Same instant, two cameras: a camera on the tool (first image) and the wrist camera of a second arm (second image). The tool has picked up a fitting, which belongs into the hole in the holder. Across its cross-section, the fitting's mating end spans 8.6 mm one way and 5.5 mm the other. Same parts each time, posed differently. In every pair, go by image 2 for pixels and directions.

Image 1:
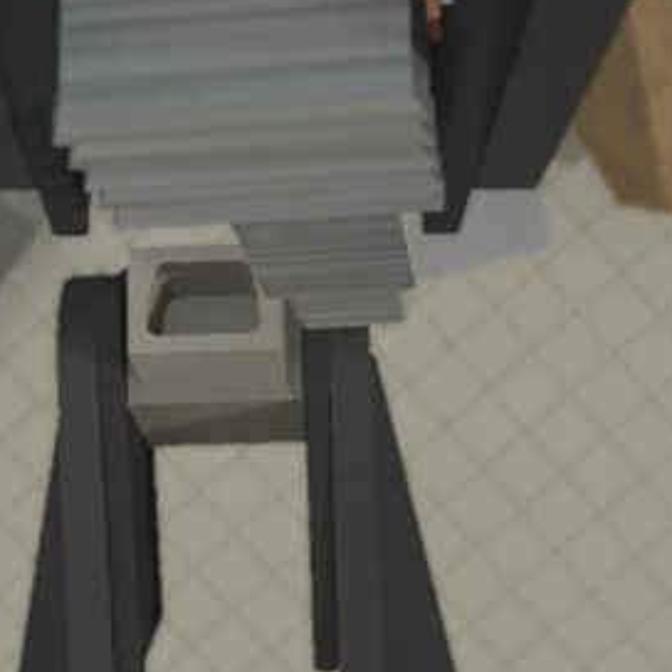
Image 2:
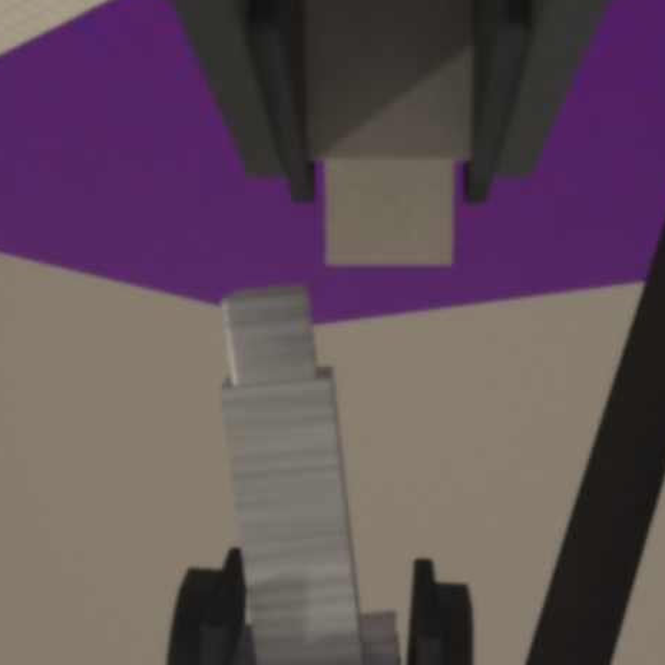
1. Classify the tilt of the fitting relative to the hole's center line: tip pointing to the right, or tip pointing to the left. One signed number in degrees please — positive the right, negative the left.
-6
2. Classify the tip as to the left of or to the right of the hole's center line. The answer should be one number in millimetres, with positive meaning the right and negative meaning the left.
-12.2
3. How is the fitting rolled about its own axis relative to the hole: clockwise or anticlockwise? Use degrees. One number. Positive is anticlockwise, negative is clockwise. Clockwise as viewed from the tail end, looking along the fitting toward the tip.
0
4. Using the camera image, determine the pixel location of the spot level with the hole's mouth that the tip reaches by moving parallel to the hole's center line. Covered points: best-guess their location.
[266, 260]
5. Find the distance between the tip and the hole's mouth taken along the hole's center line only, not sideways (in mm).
3.0

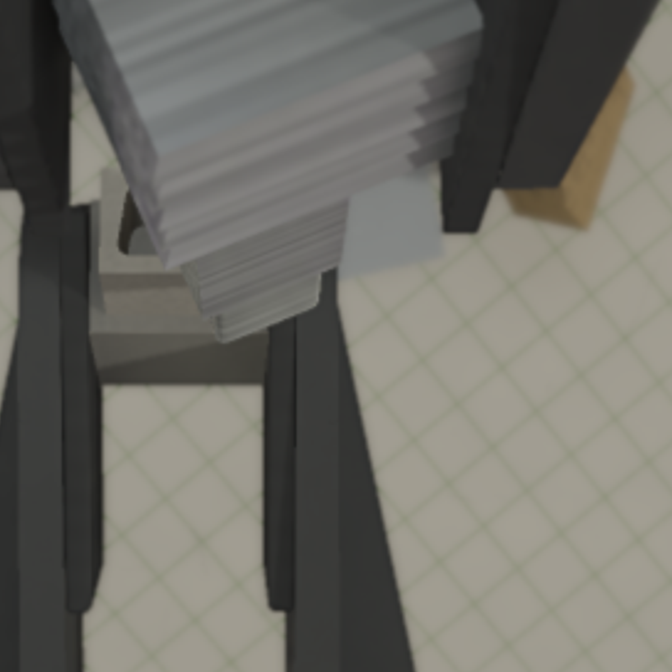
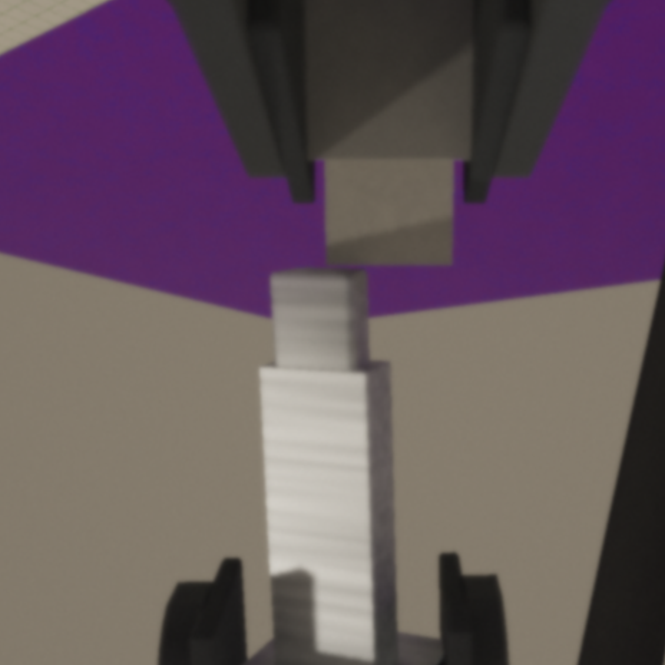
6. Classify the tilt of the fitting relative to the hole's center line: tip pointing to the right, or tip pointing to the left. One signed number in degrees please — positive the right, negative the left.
-1
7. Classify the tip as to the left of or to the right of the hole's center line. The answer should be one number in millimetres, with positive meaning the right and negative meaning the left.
-6.5
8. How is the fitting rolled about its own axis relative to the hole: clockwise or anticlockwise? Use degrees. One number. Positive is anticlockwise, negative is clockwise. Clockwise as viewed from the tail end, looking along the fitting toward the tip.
23
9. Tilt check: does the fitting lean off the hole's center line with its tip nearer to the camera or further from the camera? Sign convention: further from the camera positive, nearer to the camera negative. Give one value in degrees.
1
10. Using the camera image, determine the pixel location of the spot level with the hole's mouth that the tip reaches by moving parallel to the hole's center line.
[322, 267]
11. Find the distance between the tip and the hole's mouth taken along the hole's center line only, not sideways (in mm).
0.3
